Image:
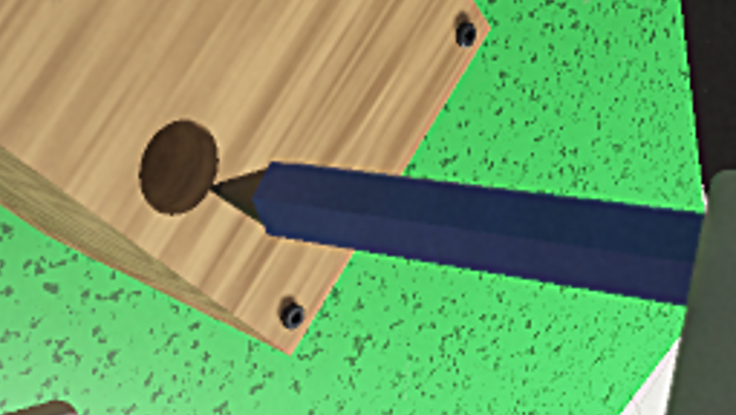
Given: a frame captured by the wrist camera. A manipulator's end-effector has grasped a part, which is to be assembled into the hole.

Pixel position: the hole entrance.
[180, 168]

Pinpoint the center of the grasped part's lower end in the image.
[213, 188]

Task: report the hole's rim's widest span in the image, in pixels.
98 px

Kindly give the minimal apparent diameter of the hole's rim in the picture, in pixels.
76 px

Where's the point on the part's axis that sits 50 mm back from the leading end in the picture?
[505, 231]

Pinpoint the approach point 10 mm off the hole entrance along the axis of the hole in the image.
[228, 188]

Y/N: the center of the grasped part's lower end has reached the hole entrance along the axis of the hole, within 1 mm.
No

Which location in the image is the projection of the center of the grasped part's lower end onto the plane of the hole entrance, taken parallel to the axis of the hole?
[140, 157]

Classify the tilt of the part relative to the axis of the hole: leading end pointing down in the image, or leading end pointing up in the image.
Down

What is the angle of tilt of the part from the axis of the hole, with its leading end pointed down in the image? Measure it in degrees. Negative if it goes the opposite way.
10

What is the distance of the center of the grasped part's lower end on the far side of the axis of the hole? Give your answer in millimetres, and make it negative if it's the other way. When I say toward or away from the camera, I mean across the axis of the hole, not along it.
-7

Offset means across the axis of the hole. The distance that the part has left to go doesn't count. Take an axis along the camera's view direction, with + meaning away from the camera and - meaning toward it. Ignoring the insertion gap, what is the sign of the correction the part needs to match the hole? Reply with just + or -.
+

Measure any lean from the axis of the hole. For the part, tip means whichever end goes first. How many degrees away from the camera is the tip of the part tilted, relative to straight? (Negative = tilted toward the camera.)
7°
